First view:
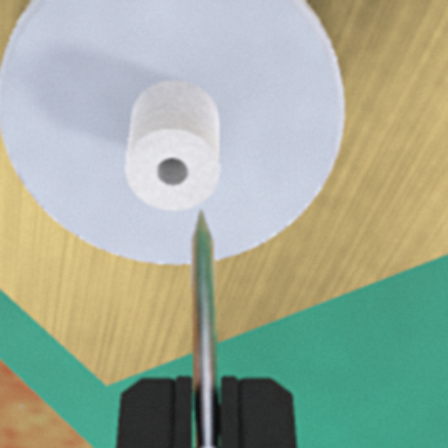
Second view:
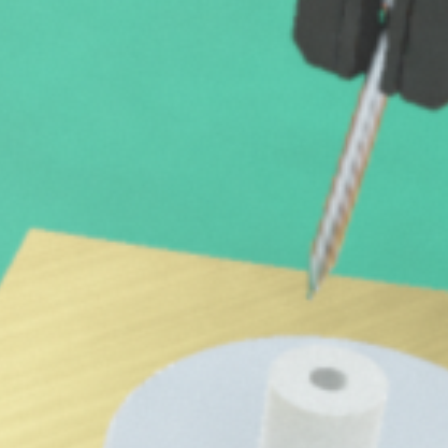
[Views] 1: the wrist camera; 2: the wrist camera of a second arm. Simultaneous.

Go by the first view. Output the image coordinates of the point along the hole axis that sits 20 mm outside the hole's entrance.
(166, 290)
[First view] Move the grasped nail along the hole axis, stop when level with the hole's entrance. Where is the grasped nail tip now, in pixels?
(201, 172)
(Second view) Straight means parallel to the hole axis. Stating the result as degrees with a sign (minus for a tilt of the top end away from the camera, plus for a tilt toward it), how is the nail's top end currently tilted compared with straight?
-20°
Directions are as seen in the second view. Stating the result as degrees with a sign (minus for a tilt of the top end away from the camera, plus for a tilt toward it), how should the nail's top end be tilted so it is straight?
+20°
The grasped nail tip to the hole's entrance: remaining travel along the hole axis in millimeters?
7.2 mm
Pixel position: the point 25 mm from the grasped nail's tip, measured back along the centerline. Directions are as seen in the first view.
(207, 428)
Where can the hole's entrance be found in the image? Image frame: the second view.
(328, 379)
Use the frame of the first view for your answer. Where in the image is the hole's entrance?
(172, 171)
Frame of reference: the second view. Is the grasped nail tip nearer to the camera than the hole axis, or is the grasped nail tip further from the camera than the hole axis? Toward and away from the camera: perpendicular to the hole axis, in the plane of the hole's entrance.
further
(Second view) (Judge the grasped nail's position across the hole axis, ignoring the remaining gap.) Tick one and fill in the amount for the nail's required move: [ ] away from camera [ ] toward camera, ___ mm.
Toward camera, 1.8 mm
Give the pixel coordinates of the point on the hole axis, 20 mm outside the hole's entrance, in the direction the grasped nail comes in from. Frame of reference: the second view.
(358, 189)
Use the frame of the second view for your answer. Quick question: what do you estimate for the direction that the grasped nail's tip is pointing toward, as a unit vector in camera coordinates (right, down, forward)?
[-0.29, 0.96, 0.06]
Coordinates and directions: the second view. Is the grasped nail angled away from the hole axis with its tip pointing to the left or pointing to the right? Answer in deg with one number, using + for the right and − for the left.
-9
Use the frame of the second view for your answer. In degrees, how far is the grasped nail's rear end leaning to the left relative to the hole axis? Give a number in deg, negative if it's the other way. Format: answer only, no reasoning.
-9
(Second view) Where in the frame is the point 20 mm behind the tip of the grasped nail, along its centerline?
(375, 90)
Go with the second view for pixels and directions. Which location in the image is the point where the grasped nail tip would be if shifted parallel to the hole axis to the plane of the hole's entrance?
(299, 363)
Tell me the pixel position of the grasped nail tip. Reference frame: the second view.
(308, 299)
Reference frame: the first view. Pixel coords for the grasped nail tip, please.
(201, 210)
